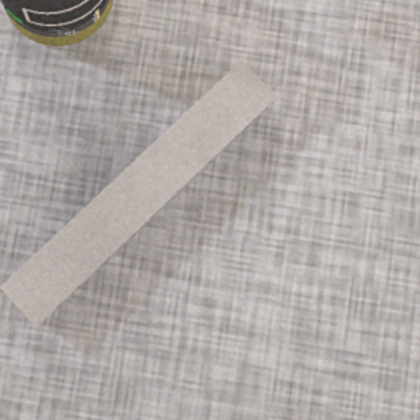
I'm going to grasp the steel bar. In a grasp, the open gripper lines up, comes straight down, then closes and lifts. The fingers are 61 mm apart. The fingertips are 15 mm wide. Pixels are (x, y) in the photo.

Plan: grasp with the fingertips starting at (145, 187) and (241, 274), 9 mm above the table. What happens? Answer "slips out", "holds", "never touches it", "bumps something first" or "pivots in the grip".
bumps something first
